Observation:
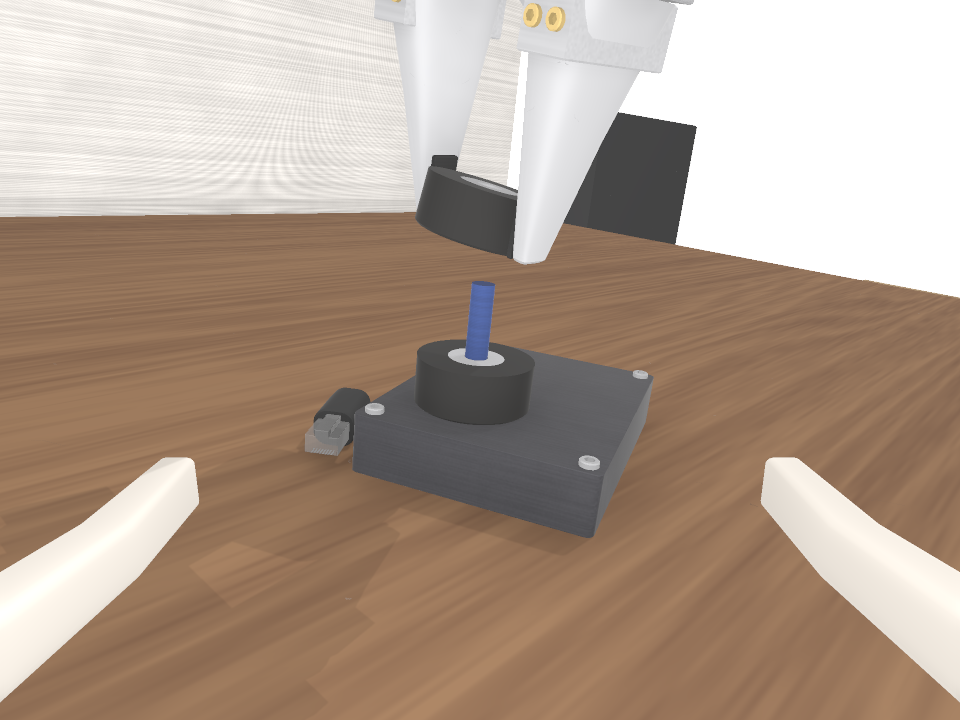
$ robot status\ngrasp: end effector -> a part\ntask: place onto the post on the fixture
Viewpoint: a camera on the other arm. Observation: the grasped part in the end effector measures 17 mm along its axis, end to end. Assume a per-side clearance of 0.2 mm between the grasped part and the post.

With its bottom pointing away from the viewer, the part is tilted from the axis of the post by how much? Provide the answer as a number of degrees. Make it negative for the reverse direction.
2
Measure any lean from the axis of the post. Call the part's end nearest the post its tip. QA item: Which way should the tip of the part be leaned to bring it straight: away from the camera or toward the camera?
The tip should be leaned 2° toward the camera.
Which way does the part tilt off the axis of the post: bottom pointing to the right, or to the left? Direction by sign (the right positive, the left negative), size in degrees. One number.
-11
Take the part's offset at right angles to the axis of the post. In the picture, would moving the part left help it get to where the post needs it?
No
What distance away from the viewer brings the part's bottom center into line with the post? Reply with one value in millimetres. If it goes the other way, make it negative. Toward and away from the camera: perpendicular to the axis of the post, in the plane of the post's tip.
-0.1
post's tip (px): (483, 283)
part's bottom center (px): (474, 237)
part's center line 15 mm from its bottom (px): (487, 193)
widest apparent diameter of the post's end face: 24 px
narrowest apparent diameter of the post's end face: 5 px
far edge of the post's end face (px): (483, 281)
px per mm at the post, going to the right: 2.9
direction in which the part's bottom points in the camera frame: [-0.29, 0.90, 0.32]
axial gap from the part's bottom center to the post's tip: 15.4 mm
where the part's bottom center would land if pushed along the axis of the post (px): (470, 282)
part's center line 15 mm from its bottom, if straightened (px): (478, 191)
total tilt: 12°
